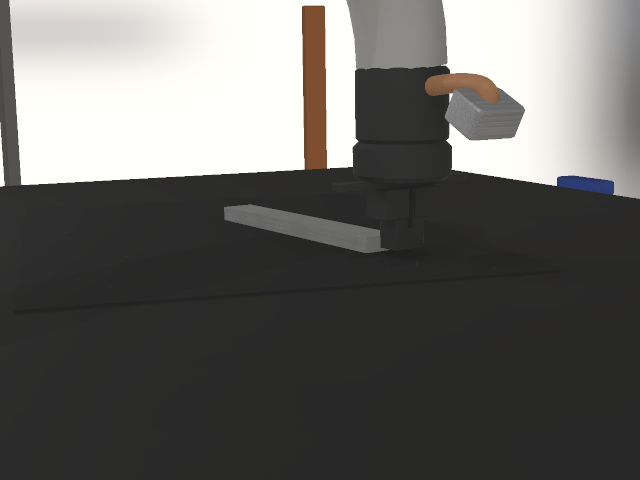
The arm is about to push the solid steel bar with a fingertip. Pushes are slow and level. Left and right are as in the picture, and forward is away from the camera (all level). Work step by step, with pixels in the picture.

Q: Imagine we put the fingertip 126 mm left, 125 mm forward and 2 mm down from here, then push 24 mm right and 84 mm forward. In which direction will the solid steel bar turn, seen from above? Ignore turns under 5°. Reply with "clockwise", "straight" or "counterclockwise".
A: Center of mass: (301, 225)
Path: (250, 227) to (281, 213)
Looking along the push, its line passes 46 mm left of the center of mass.
Pushing on the left turns it clockwise.
Answer: clockwise
